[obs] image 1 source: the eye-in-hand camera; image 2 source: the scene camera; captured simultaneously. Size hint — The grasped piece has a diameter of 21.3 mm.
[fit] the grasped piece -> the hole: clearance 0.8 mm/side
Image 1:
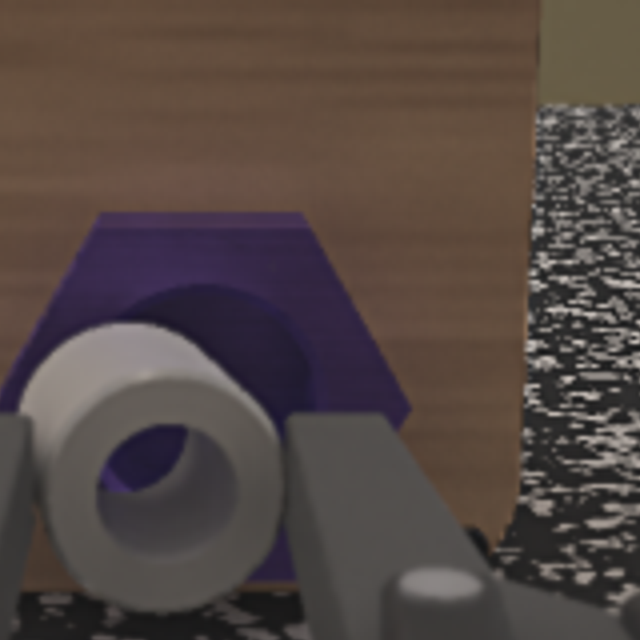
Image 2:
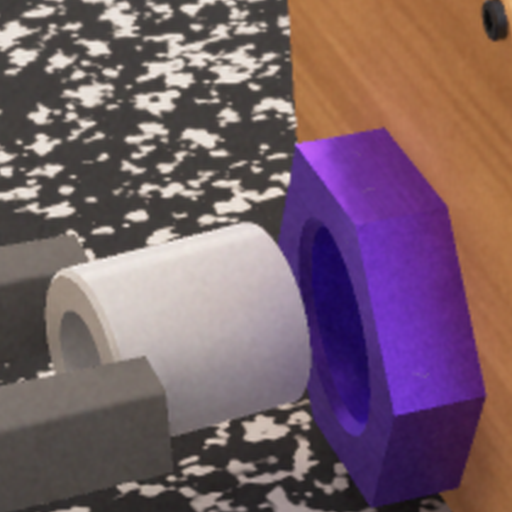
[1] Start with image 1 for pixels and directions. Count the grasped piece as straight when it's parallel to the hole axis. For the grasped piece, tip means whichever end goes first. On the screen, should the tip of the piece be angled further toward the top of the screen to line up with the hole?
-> Yes

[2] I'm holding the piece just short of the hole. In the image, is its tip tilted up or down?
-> Down

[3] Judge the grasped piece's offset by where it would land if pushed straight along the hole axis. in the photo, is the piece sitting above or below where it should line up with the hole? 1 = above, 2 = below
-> 2

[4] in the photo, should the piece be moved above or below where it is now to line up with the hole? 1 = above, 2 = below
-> 1

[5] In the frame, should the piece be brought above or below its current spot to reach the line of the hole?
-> Above

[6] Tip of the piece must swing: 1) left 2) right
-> 2

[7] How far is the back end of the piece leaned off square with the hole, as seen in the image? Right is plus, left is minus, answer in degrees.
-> 9.8°

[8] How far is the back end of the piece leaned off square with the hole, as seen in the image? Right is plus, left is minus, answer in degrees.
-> 9.8°

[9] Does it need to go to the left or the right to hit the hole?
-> right

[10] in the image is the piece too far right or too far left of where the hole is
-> too far left
